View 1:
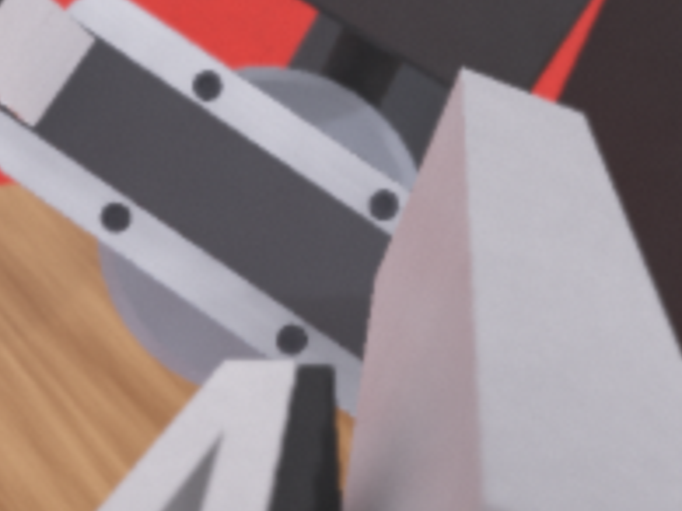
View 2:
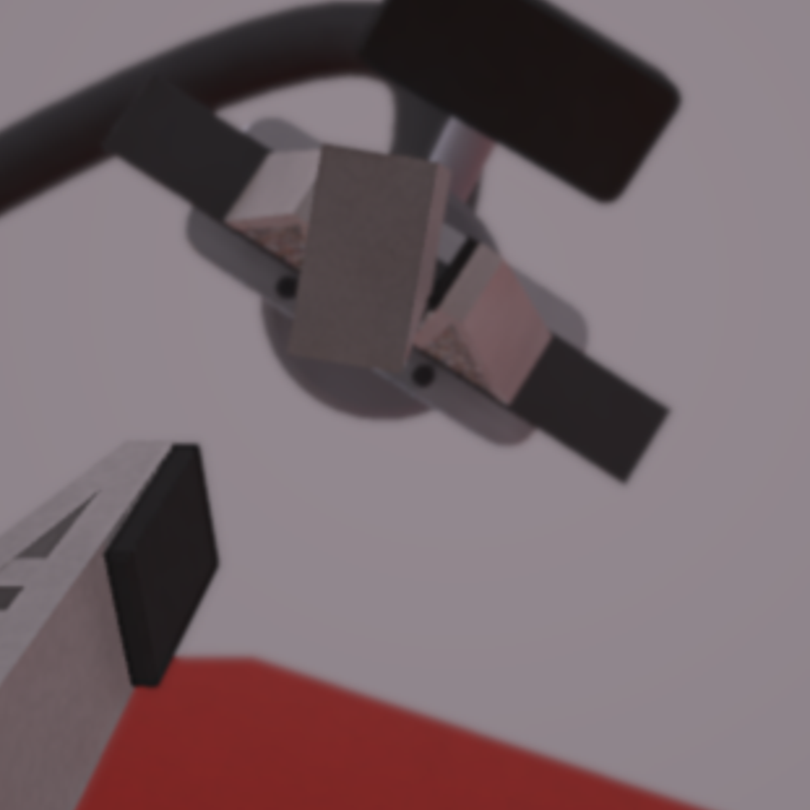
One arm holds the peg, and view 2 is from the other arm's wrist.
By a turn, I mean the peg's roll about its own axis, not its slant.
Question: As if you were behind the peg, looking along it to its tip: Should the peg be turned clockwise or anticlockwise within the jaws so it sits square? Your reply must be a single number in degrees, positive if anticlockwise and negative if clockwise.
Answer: 23
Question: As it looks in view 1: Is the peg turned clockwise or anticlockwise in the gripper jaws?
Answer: clockwise
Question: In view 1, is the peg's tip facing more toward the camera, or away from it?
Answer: away
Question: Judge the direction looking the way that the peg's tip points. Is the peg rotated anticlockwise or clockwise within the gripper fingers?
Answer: clockwise
